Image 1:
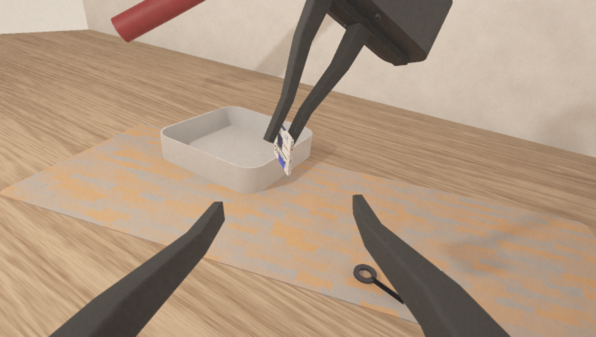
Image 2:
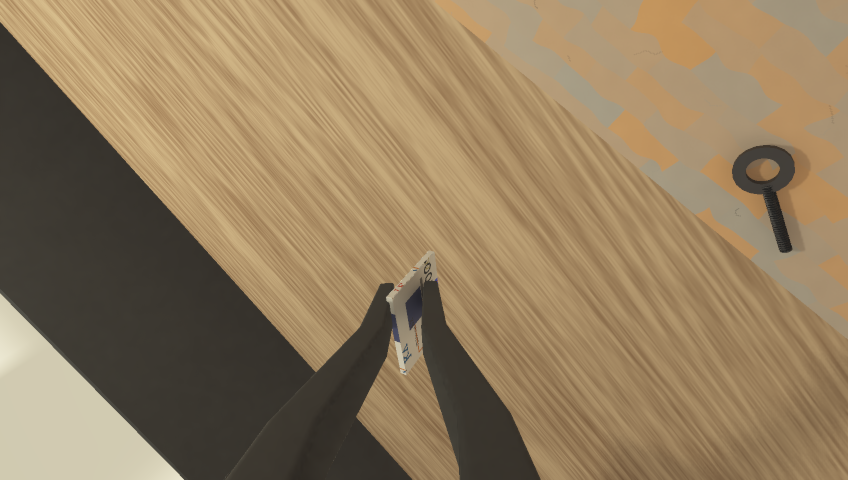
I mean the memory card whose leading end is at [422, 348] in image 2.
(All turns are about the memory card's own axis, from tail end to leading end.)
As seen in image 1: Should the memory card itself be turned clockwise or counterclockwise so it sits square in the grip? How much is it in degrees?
30° clockwise
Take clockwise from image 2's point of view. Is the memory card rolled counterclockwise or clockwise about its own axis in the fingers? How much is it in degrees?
30° clockwise
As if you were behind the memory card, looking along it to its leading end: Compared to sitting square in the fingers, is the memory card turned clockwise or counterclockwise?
clockwise
